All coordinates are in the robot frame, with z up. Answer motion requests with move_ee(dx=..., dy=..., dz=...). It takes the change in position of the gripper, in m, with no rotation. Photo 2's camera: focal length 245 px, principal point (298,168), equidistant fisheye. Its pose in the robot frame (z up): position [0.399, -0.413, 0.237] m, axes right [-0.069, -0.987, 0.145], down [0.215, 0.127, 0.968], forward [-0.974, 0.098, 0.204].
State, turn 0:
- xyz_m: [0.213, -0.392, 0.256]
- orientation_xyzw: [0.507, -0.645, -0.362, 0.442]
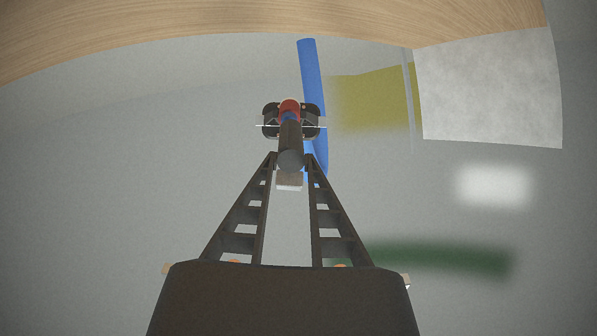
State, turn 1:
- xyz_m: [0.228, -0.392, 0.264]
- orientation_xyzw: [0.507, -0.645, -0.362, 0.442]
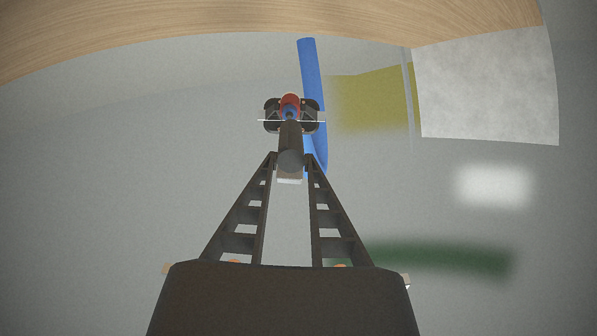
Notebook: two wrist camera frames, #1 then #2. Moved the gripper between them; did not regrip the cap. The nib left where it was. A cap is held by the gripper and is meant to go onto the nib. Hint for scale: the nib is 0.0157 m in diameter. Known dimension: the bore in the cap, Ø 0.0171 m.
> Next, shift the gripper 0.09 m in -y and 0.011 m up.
move_ee(dx=0.000, dy=-0.090, dz=0.011)

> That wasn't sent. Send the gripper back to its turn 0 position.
move_ee(dx=-0.015, dy=0.000, dz=-0.008)
